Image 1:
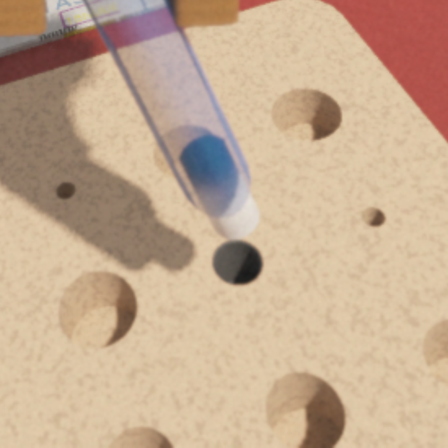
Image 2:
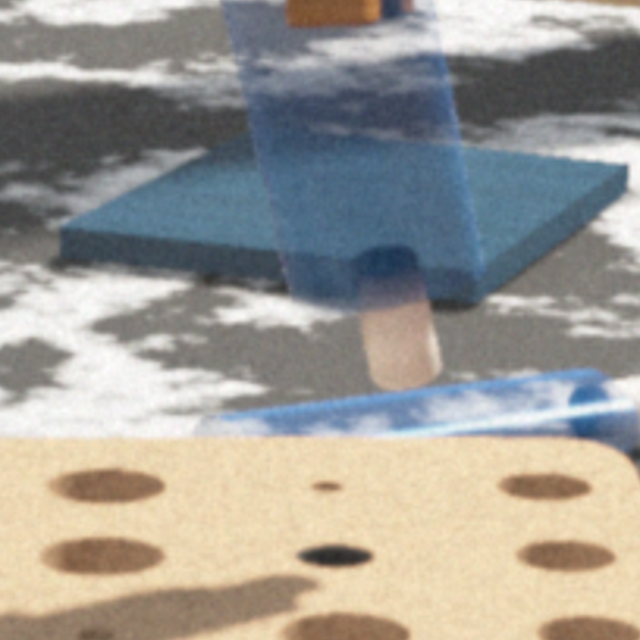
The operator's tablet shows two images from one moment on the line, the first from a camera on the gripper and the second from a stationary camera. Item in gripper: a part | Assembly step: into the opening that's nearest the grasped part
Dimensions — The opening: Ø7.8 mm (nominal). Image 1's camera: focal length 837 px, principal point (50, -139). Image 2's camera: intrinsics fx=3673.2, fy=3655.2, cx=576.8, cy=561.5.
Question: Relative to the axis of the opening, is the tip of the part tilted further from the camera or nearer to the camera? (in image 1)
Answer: Nearer
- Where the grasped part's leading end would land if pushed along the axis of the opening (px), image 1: (249, 302)
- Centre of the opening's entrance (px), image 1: (237, 262)

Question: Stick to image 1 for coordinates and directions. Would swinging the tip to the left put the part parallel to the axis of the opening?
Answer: Yes

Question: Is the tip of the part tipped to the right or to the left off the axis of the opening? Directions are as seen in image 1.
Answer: Right
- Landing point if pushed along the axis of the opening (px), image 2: (403, 558)
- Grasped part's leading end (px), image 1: (236, 220)
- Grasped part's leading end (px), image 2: (407, 373)
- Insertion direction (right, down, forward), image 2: [-0.03, 0.95, 0.32]
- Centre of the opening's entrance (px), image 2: (335, 556)

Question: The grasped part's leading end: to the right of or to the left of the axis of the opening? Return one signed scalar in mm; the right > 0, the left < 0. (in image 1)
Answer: 0.9

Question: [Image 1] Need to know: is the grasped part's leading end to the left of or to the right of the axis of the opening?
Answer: Right
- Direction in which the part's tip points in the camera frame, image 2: [0.16, 0.84, 0.51]
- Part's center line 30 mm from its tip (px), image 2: (351, 112)
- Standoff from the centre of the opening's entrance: 20.4 mm
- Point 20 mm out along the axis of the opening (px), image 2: (337, 374)

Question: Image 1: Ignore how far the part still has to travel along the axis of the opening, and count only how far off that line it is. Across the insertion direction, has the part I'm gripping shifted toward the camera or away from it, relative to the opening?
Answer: It has shifted toward the camera.

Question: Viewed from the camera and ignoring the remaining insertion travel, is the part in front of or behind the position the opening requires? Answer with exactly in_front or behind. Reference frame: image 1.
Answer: in_front
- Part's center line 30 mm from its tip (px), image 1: (157, 61)
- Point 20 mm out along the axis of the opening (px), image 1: (224, 182)
